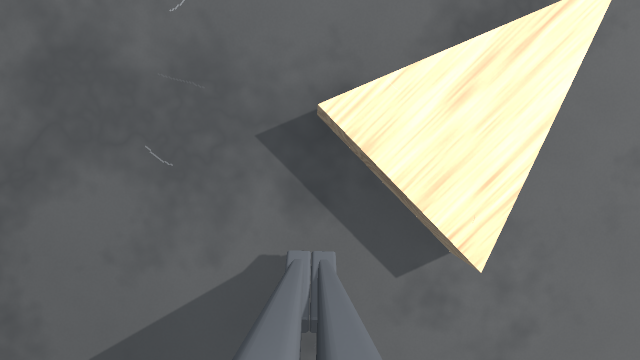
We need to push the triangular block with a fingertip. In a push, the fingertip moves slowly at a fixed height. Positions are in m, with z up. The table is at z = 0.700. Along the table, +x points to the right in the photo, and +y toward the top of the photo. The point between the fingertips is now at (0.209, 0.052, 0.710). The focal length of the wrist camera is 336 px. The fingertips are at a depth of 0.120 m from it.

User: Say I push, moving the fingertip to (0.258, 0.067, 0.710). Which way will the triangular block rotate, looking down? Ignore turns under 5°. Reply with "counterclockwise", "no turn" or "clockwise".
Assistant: counterclockwise

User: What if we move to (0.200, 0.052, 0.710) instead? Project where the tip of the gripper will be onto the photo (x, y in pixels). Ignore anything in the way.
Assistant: (286, 257)
